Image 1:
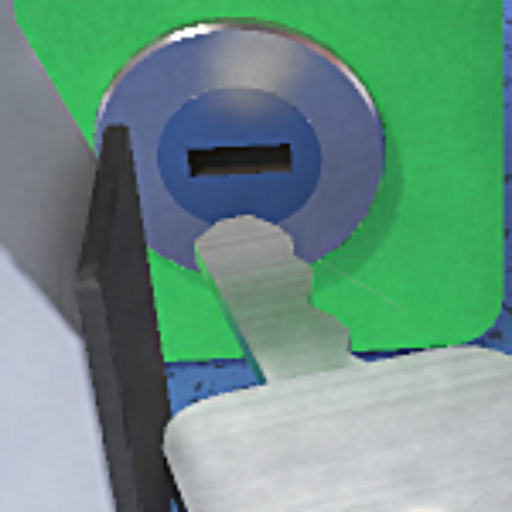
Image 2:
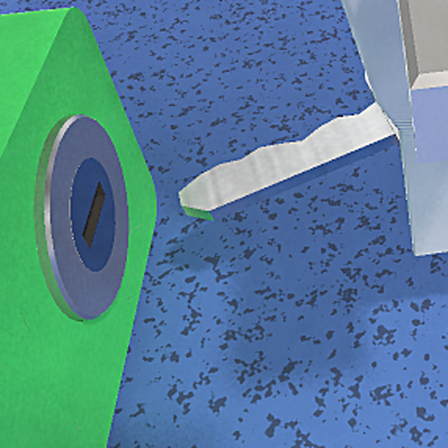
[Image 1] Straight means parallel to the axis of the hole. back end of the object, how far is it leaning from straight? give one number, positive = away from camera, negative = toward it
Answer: -9.1°

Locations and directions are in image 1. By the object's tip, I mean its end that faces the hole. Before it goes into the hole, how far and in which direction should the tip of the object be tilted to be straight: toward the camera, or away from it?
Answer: 9.1° toward the camera

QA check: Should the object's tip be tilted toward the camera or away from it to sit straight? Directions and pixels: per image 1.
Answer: The tip should be tilted 9.1° toward the camera.

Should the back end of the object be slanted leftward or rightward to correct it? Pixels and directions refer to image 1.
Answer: It should be slanted leftward.

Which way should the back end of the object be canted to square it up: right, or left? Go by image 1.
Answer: It should be canted left.

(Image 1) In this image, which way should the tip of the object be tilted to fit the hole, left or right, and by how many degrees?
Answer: Right, 14.8 degrees
